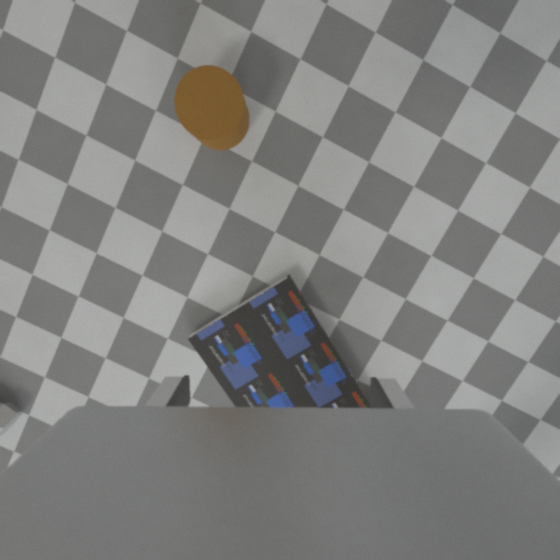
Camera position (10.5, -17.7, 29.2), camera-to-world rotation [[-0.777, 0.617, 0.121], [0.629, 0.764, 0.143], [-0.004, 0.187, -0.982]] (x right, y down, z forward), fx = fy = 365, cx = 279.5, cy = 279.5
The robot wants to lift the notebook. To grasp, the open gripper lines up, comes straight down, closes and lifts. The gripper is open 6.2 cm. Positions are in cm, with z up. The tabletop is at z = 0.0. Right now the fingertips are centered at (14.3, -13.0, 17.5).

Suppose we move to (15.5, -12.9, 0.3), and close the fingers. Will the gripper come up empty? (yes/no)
yes
